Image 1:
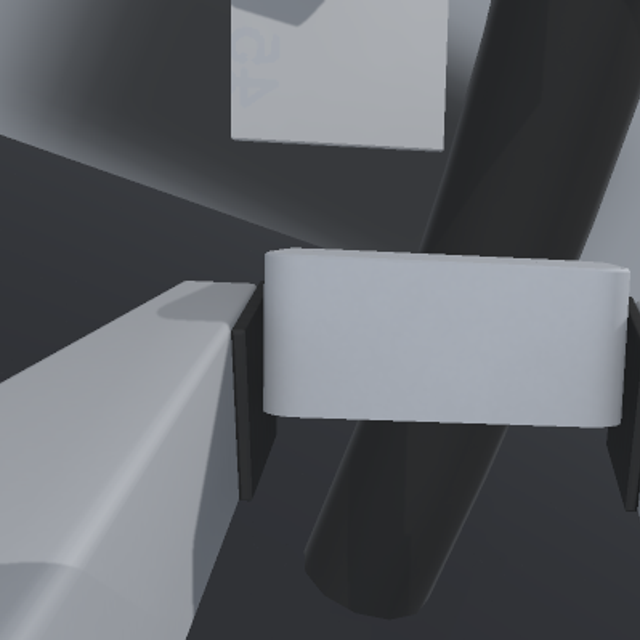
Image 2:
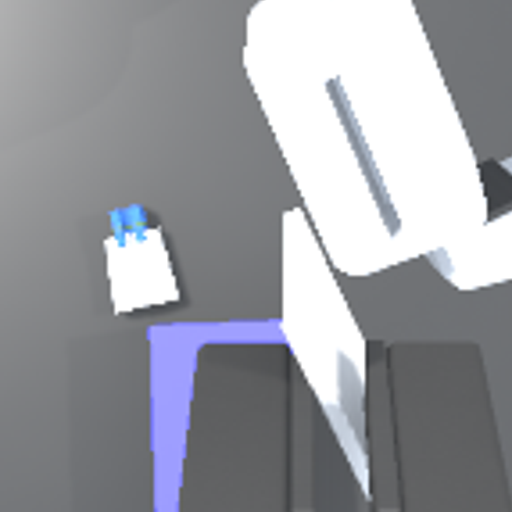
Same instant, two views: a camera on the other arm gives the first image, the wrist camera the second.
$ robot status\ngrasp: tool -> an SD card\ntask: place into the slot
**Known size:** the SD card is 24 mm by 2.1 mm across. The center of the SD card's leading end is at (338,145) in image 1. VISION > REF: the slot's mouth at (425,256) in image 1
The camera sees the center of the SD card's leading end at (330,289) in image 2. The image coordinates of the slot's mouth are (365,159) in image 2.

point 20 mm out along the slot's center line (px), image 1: (431,66)
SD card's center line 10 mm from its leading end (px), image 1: (340,55)
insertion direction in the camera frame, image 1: [-0.05, 0.99, 0.16]
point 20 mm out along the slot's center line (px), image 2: (370,218)
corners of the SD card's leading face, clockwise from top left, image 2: (284,213), (299,207), (373,362), (359,368)
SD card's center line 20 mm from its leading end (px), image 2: (332,362)
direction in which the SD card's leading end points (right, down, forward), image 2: [0.00, -0.36, 0.93]
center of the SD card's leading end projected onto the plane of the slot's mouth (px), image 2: (328,251)
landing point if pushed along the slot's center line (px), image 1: (336,249)

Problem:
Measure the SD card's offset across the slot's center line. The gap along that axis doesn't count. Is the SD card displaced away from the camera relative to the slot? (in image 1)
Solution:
Yes

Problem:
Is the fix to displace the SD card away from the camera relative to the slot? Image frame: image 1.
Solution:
No

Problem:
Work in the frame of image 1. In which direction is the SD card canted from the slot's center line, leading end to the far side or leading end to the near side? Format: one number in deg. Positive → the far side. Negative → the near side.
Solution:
0

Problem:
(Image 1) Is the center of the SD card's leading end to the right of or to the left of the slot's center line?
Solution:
left

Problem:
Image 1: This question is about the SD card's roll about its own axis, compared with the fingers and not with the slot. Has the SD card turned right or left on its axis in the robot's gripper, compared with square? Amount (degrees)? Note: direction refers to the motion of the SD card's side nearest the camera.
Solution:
24 deg right

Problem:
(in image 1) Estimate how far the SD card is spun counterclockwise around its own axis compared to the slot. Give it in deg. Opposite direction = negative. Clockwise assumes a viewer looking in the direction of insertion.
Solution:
1

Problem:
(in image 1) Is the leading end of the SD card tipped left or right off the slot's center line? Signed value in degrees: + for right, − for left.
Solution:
0
